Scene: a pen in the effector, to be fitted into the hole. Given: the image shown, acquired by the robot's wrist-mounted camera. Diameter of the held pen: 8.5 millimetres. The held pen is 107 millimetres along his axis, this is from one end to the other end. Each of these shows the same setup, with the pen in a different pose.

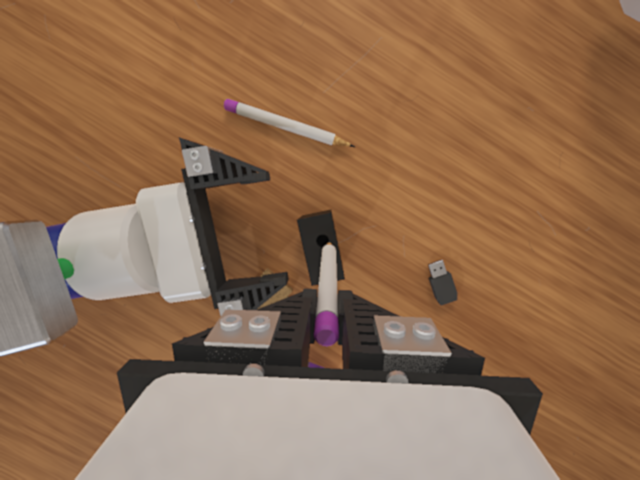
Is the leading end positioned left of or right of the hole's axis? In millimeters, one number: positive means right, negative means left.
4.7
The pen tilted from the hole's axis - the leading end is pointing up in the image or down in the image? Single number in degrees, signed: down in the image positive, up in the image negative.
-8.0
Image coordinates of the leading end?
(329, 242)
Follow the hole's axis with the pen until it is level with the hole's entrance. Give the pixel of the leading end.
(329, 241)
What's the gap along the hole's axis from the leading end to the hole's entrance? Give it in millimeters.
Can't tell exactly from nearly end-on: roughly 0 to 13 mm. A side view would settle it.

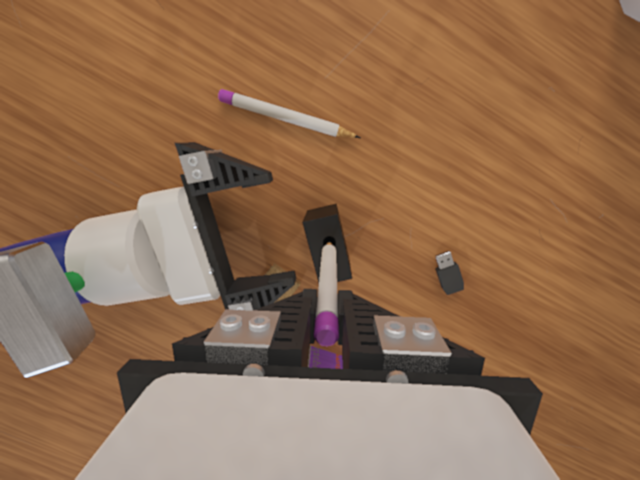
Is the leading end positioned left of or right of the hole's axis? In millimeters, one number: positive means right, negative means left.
0.0
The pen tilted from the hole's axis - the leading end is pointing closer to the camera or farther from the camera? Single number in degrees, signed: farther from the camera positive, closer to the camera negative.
0.0
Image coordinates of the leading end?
(329, 242)
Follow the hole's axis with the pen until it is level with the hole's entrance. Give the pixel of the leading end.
(329, 242)
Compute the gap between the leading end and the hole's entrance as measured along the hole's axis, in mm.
0.1 mm

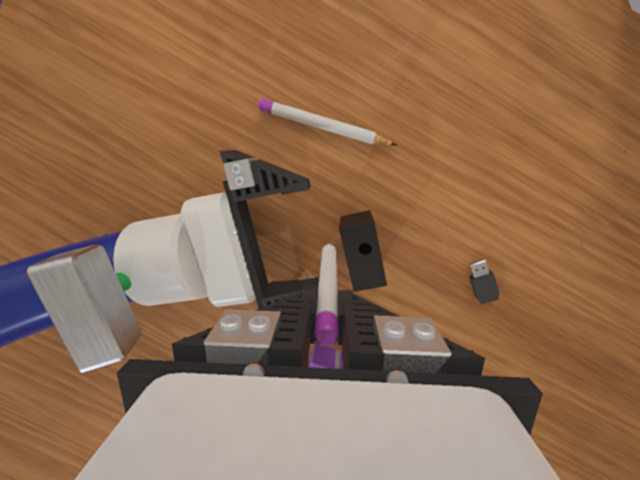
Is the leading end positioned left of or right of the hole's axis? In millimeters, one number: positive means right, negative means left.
-24.9
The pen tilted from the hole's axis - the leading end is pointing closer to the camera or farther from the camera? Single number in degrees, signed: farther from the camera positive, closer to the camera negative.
-0.7
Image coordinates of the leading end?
(329, 242)
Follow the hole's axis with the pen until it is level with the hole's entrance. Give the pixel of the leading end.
(329, 241)
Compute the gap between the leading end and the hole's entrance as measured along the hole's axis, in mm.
2.5 mm

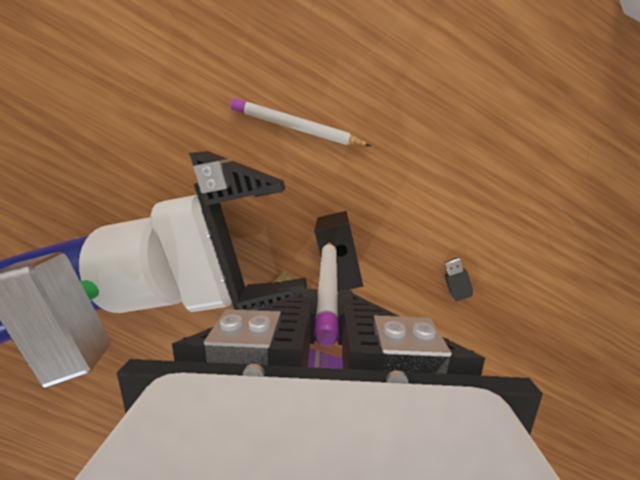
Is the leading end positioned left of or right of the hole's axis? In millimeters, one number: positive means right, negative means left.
-7.9
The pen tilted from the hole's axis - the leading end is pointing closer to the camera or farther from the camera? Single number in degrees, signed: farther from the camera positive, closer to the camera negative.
0.0
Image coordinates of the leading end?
(329, 242)
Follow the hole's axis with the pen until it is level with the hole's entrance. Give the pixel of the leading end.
(329, 242)
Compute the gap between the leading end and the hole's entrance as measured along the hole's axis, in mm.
0.2 mm

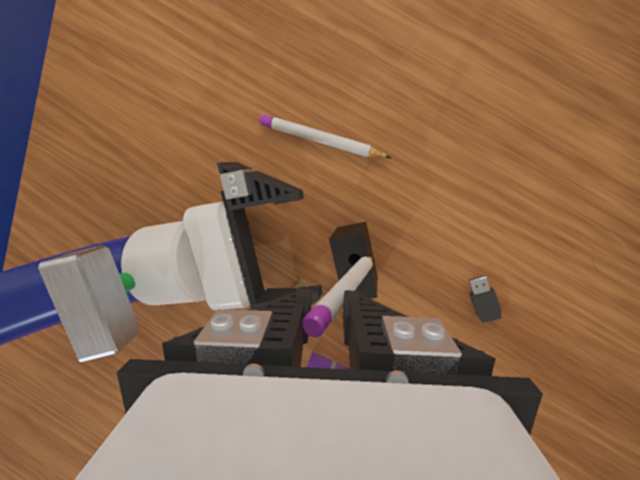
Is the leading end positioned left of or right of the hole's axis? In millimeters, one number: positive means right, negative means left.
10.7
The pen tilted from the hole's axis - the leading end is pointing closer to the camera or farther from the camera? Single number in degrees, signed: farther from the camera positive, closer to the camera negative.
1.8
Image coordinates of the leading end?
(371, 257)
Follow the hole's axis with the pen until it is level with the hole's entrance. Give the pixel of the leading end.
(371, 256)
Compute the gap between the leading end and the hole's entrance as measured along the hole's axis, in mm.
2.8 mm

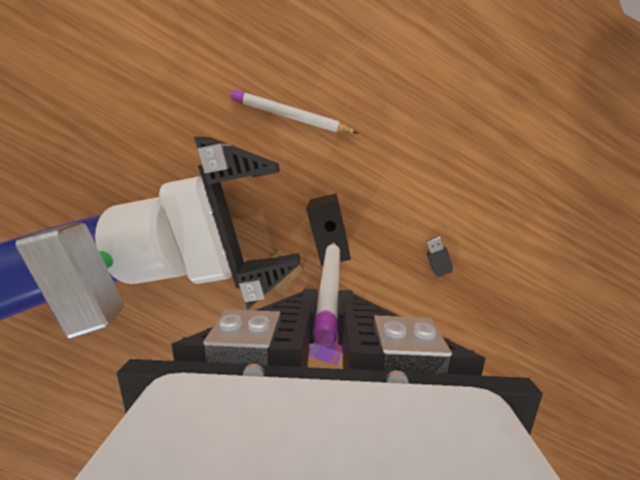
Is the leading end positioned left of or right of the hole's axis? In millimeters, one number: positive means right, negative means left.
2.7
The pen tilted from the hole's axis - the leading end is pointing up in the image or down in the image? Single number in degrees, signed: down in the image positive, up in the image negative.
0.0
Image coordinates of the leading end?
(333, 242)
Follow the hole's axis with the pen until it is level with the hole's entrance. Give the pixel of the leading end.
(333, 232)
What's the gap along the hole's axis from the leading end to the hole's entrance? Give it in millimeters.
Can't tell exactly from nearly end-on: roughly 14 to 38 mm. A side view would settle it.

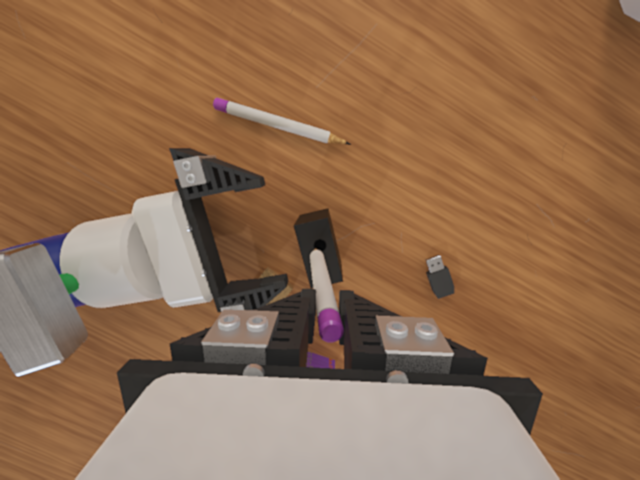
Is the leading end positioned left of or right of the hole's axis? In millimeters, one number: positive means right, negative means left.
-2.9
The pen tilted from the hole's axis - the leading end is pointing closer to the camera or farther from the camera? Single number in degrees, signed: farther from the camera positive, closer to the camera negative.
2.6
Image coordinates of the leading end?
(315, 249)
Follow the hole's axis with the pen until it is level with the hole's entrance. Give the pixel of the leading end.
(315, 247)
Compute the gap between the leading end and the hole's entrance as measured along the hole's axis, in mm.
3.8 mm
